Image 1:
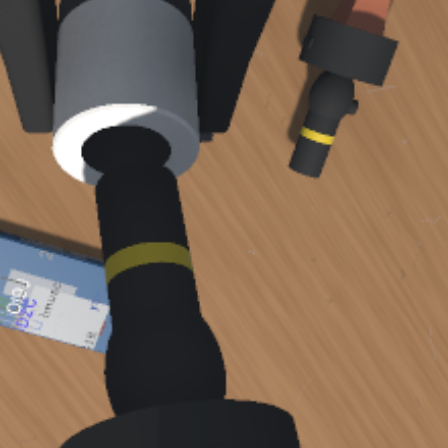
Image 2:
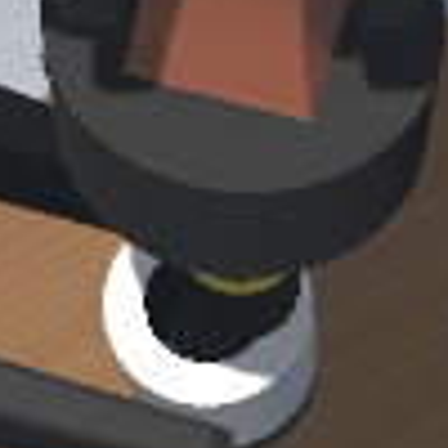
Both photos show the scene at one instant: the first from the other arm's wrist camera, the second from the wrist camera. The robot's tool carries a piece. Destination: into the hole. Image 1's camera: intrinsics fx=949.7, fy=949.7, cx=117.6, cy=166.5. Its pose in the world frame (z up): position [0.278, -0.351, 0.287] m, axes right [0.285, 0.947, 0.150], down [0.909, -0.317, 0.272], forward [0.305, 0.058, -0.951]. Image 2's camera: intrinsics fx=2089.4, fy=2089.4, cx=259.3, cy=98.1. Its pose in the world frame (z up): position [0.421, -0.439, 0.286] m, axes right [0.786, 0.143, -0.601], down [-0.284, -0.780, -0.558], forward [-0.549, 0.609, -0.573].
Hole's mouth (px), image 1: x=126, y=151
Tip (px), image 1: x=135, y=183
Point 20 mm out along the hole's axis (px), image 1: x=126, y=297
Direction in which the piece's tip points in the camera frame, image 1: [-0.12, -0.83, 0.54]
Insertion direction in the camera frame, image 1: [0.00, -0.82, 0.57]
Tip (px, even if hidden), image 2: x=239, y=287
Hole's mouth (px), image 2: x=207, y=300
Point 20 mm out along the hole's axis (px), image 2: x=189, y=231
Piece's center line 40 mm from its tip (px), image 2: x=242, y=66
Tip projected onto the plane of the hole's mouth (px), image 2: x=241, y=296
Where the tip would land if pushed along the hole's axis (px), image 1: x=135, y=164
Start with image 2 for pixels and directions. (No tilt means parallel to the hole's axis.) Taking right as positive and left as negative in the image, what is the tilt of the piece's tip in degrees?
-5°
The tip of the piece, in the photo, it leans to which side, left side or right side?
left
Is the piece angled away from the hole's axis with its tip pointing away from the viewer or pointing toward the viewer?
Toward
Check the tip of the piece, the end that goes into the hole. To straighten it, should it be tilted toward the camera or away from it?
Away from it
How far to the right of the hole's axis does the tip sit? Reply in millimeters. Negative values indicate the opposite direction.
3.0
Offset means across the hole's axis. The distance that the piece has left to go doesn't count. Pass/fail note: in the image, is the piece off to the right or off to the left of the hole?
Off to the right
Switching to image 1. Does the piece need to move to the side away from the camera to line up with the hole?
No
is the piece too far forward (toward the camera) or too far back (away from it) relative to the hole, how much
too far back, 2.8 mm
